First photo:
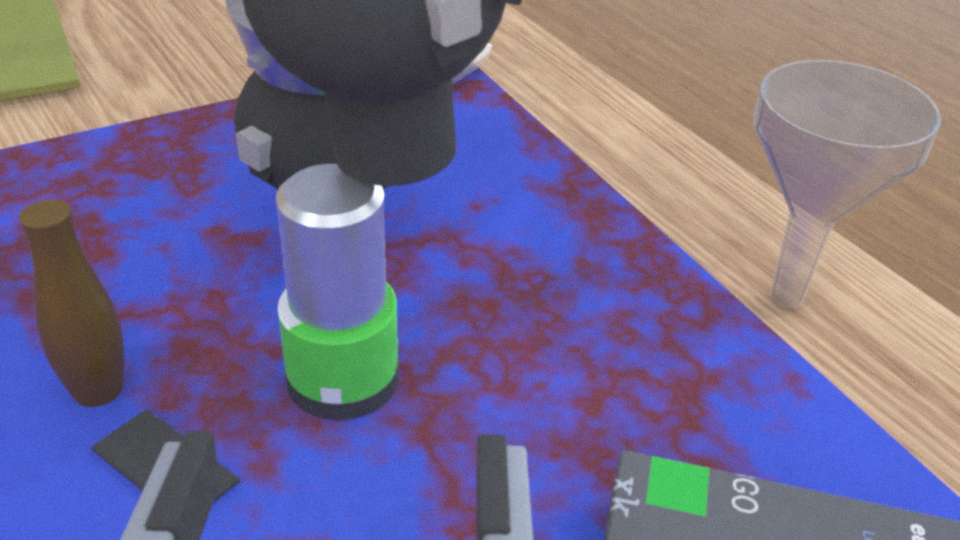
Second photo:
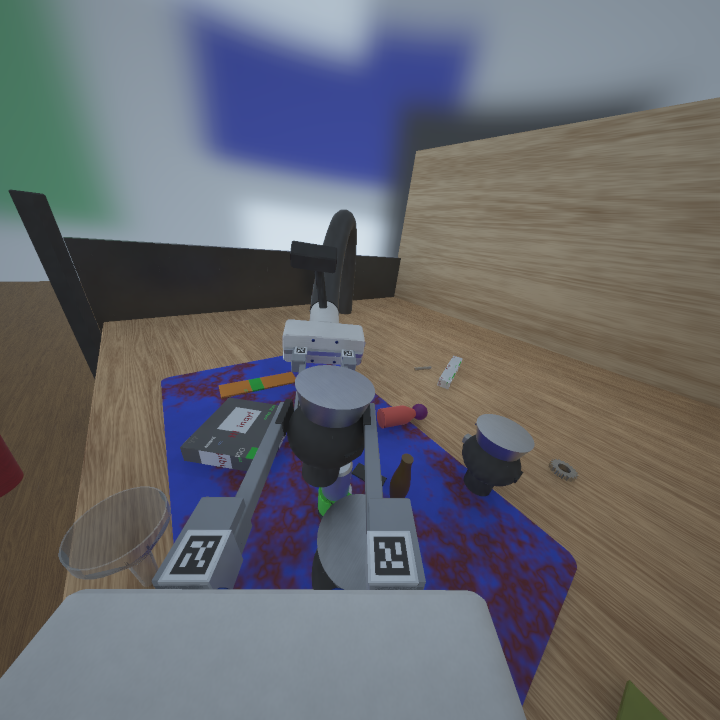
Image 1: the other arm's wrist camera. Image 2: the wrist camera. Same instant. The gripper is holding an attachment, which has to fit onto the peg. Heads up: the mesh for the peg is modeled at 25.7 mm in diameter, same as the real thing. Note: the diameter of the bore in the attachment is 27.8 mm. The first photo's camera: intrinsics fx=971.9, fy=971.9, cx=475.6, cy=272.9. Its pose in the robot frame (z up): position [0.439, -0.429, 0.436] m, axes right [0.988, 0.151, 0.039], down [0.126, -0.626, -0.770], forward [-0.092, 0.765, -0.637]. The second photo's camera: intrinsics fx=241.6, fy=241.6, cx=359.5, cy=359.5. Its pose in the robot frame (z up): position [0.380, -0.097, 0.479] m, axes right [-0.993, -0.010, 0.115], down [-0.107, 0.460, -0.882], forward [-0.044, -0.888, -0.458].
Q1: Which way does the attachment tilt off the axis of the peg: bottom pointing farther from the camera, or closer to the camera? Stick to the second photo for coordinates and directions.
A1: closer

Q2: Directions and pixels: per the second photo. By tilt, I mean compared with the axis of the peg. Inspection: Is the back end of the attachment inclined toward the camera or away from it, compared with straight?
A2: The back end is inclined 2° away from the camera.

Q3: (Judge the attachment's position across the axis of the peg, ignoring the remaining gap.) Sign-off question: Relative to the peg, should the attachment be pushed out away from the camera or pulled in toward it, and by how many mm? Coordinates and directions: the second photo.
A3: Out away from the camera, 12.4 mm

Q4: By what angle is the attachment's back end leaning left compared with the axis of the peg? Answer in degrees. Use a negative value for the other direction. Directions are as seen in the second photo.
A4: -5
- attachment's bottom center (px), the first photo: [396, 151]
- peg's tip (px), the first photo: [329, 188]
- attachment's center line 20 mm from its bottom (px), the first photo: [387, 79]
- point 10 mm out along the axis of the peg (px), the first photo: [327, 153]
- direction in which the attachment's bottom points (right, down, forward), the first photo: [0.04, 0.75, 0.65]
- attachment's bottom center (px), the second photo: [320, 471]
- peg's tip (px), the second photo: [338, 462]
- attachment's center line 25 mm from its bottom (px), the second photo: [324, 448]
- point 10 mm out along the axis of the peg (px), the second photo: [339, 454]
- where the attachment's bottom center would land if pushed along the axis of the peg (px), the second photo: [320, 474]
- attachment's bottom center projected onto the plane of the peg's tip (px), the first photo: [396, 165]
